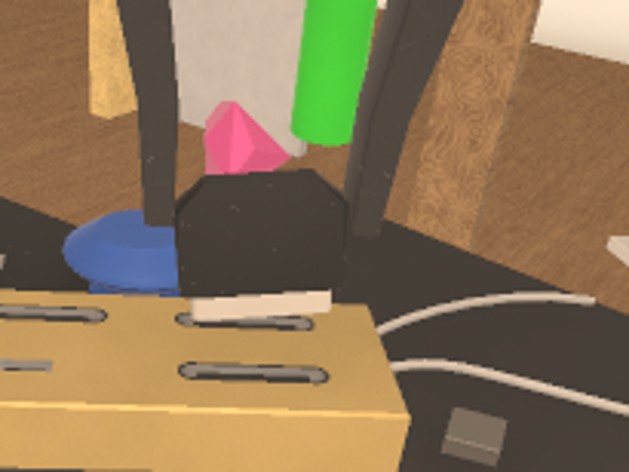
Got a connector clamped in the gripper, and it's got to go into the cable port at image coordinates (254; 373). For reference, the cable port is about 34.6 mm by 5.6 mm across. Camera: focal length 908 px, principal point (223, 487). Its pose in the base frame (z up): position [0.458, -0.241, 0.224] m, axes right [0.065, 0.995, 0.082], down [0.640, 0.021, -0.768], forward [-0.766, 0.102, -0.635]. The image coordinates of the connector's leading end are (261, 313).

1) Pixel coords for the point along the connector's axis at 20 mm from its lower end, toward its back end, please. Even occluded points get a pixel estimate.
(260, 233)

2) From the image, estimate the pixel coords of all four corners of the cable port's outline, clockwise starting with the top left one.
(182, 364), (322, 369), (325, 381), (183, 377)

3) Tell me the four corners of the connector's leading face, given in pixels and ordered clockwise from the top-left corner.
(192, 313), (328, 304), (331, 313), (193, 322)

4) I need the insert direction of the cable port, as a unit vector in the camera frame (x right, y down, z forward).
[-0.08, 0.77, 0.63]

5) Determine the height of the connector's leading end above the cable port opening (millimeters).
10

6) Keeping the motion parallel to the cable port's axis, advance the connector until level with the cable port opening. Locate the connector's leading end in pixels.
(257, 348)

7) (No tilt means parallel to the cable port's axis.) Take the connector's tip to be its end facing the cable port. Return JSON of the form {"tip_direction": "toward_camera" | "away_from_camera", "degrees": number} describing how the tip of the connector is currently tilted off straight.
{"tip_direction": "toward_camera", "degrees": 3}

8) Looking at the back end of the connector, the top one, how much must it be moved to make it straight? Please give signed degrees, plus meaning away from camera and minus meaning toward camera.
-3°

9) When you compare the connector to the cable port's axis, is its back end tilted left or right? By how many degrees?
7 degrees left

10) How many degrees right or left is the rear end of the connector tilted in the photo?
7° left.

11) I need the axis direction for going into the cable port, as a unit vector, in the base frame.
[0.00, 0.00, -1.00]

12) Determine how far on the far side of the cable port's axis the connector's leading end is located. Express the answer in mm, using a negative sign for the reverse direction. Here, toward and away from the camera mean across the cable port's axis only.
12

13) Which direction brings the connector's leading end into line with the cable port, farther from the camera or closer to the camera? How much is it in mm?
12 mm closer

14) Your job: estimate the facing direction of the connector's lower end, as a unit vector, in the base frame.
[0.06, 0.12, -0.99]
